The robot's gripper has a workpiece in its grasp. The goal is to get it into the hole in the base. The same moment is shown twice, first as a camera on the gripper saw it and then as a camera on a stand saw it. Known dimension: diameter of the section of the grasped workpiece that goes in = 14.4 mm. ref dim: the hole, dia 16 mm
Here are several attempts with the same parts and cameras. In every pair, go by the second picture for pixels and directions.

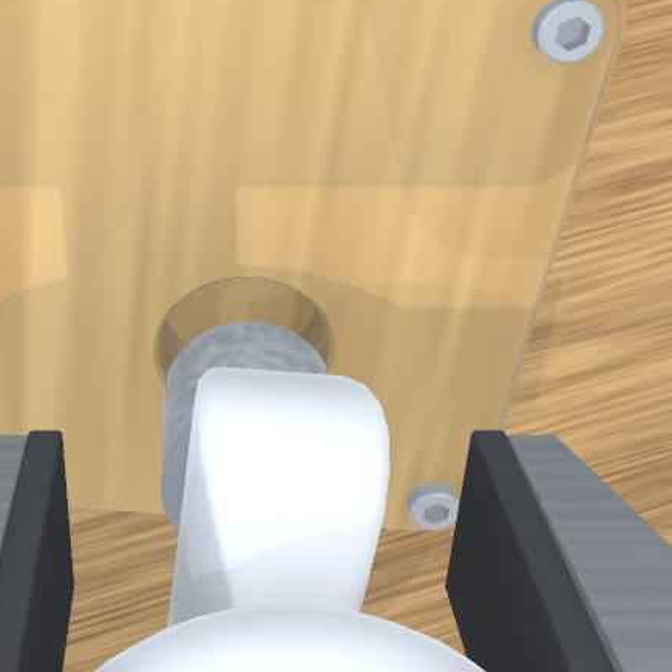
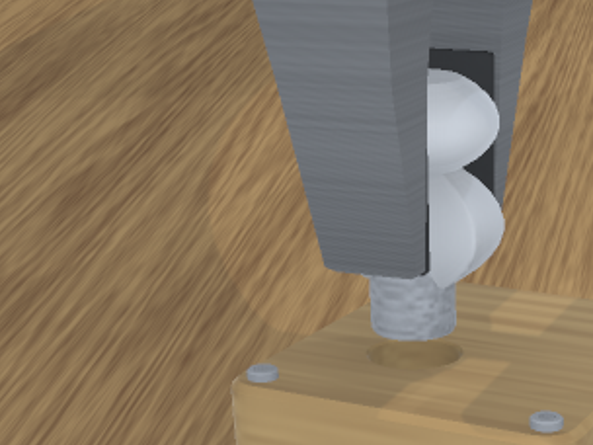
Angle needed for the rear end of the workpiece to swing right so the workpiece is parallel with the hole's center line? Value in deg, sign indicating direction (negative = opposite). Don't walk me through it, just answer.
0
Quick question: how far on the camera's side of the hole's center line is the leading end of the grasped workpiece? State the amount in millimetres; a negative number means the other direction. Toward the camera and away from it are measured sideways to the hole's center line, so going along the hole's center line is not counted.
0.0
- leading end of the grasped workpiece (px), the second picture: (413, 328)
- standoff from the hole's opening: 4.4 mm

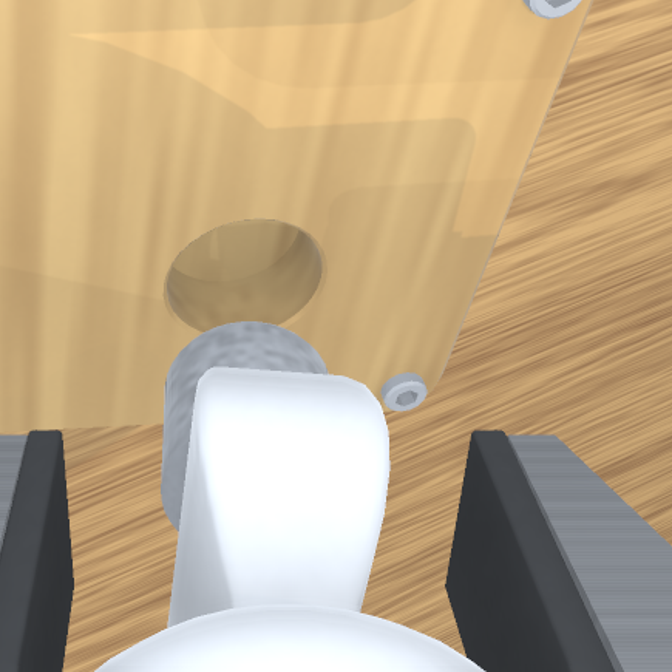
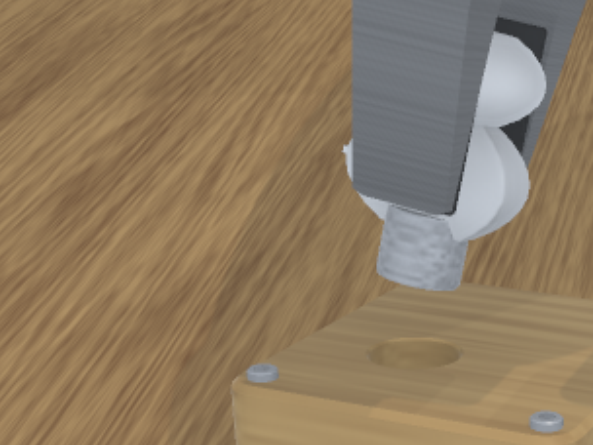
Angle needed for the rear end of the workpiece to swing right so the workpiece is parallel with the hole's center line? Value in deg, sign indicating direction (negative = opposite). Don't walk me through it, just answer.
-12
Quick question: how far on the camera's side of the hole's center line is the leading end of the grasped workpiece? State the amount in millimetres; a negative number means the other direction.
-2.4
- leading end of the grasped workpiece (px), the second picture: (417, 279)
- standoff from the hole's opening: 12.2 mm

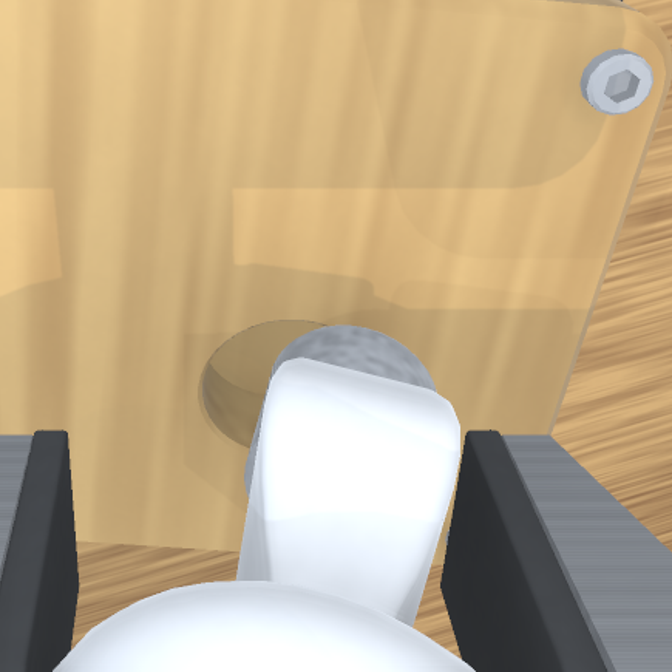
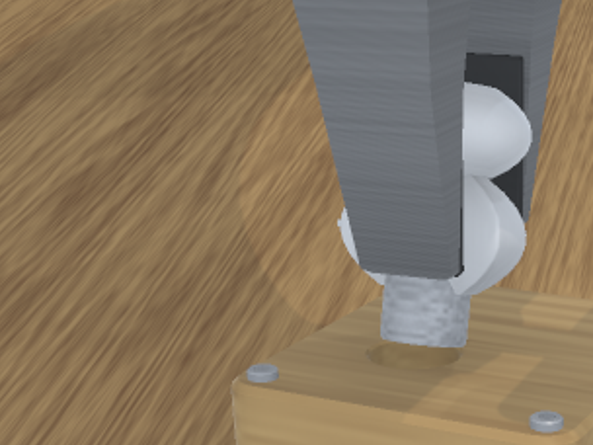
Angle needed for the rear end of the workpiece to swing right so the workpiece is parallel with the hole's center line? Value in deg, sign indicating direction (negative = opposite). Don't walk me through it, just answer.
-7
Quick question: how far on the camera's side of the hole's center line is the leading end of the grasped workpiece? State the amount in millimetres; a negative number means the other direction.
6.2
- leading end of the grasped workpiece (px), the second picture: (423, 342)
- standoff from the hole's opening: 4.0 mm
